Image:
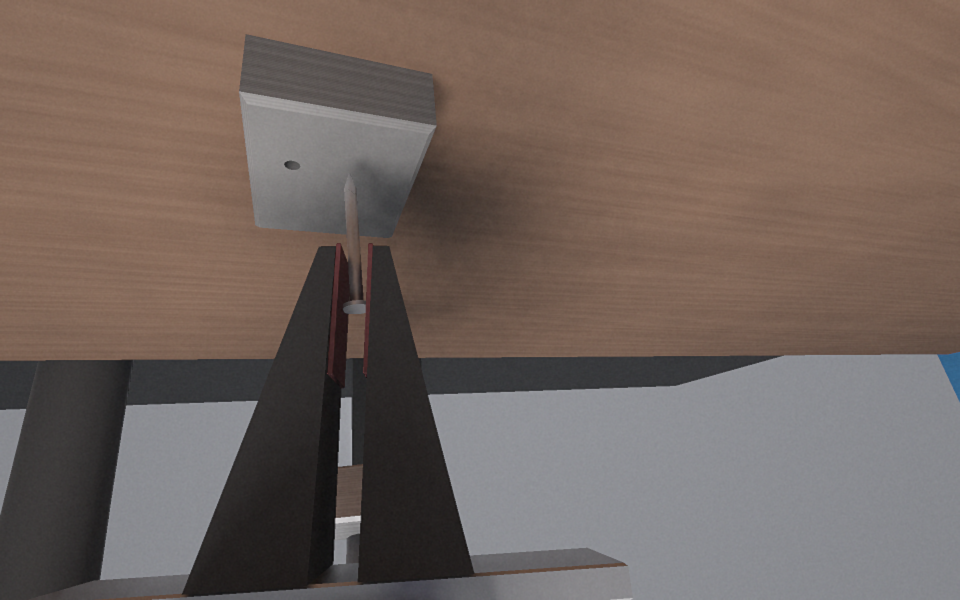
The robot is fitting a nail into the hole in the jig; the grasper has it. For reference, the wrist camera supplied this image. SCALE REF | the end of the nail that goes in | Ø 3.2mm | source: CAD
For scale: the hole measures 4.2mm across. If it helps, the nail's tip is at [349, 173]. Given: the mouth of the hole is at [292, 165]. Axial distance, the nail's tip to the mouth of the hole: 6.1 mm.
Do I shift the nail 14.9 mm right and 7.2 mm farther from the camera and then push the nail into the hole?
Not yet. That move goes the wrong way. Tilt the nail's back end 3° left, pivoting on its leading end. Move the nail 14.9 mm left and 7.2 mm farther from the camera. Then slide it straight in.

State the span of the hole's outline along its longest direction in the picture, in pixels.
16

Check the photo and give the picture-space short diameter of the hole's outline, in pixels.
9

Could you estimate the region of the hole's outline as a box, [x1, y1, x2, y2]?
[284, 160, 300, 170]

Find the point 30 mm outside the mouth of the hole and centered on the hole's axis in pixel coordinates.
[286, 262]

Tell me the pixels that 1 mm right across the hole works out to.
3.9

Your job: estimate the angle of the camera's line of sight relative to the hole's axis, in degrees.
54

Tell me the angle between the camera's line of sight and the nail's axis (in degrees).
54

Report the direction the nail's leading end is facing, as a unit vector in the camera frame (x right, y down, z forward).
[-0.14, -0.93, 0.35]

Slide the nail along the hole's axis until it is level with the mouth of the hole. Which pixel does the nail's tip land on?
[349, 155]

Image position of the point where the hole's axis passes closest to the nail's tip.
[291, 183]
